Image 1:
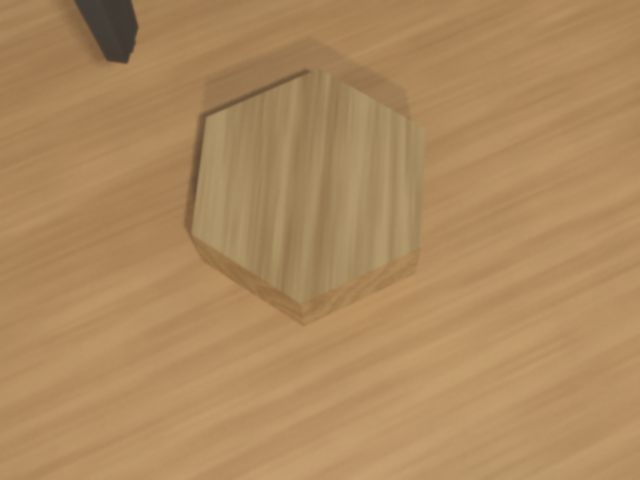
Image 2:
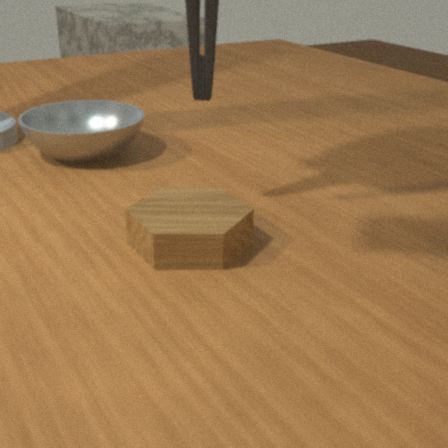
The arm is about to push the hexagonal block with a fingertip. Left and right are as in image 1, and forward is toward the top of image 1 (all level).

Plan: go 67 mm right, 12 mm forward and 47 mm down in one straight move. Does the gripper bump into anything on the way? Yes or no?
No
